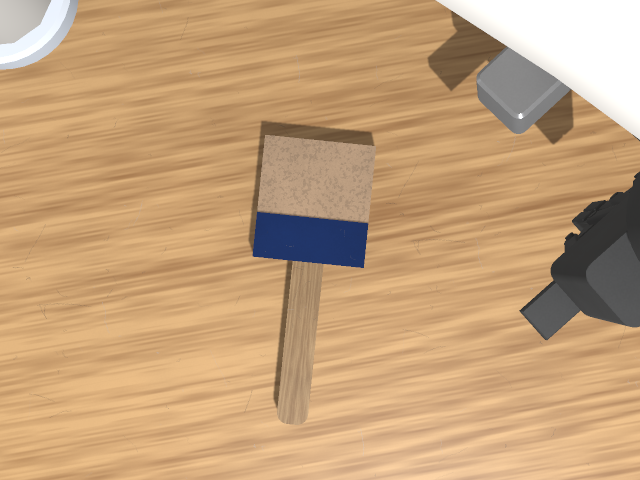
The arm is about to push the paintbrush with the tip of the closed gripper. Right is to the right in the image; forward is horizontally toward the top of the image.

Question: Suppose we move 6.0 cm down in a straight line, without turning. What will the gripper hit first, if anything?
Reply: Nothing
